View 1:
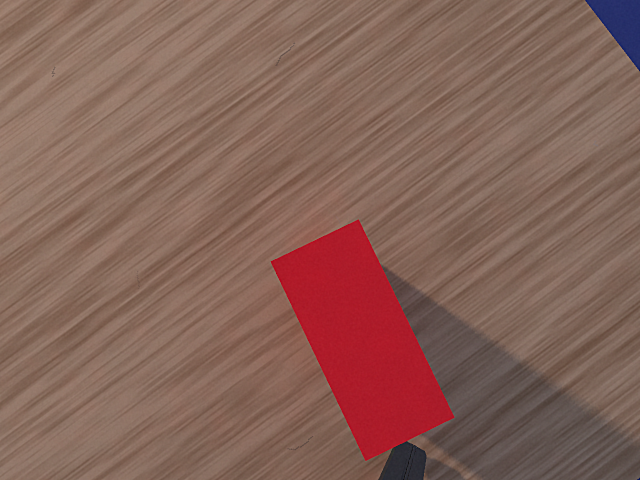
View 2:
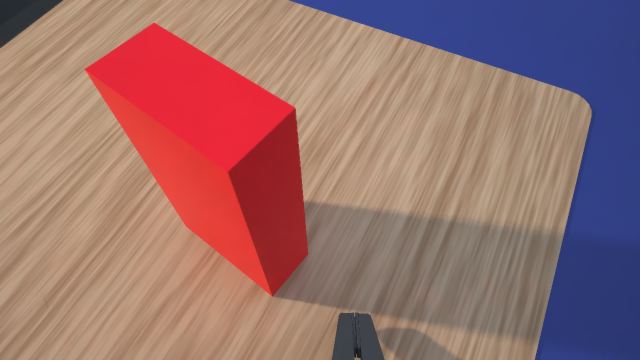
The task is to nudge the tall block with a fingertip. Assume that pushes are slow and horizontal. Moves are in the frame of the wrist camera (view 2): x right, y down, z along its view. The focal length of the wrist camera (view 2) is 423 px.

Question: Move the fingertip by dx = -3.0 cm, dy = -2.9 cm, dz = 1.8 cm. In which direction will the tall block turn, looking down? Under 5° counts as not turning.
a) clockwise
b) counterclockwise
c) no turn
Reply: b
